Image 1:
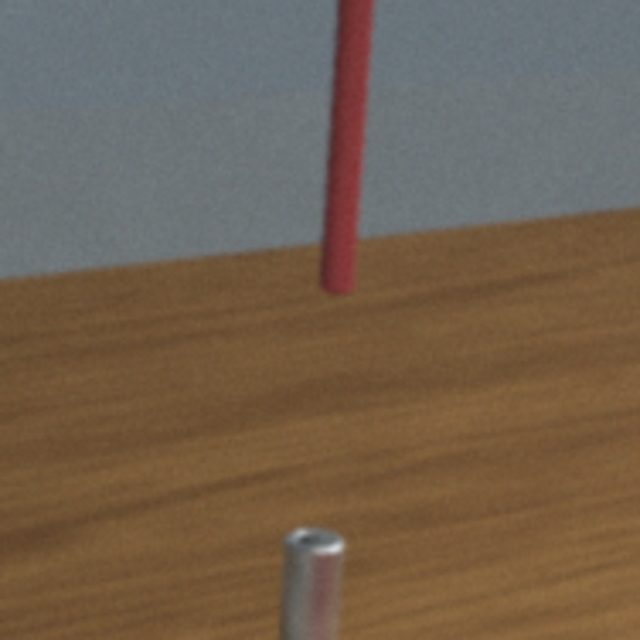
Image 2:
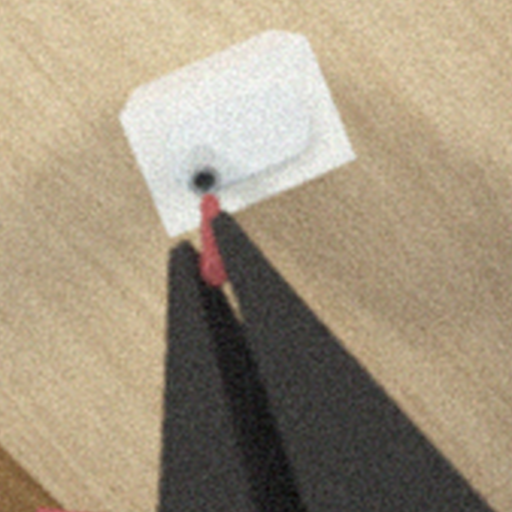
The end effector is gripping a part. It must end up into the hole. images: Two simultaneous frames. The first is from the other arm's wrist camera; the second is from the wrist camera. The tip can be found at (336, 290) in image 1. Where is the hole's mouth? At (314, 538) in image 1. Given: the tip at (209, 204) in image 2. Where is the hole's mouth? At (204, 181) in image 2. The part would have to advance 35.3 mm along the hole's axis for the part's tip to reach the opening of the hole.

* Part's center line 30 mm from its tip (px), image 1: (352, 58)
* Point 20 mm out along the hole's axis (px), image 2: (206, 195)
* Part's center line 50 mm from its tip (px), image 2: (215, 258)
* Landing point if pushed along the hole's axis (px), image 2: (206, 178)
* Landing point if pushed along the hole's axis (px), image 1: (318, 540)
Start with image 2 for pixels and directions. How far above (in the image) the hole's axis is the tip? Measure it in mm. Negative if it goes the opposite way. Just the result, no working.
0.6
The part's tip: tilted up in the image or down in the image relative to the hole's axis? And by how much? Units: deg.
0°
